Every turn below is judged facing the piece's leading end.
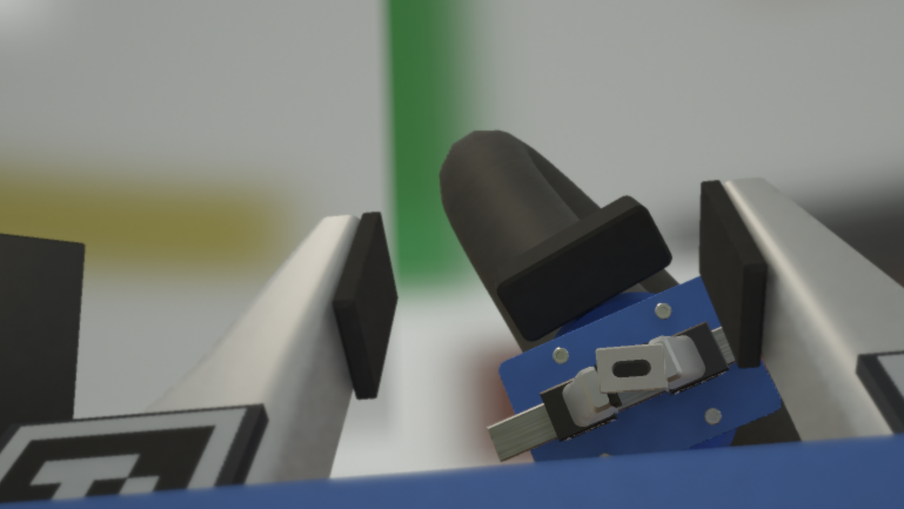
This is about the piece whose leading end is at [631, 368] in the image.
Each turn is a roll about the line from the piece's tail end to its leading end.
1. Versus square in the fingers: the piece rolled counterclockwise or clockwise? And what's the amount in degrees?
Clockwise, 18.6°
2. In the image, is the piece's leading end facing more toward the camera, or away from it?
Toward
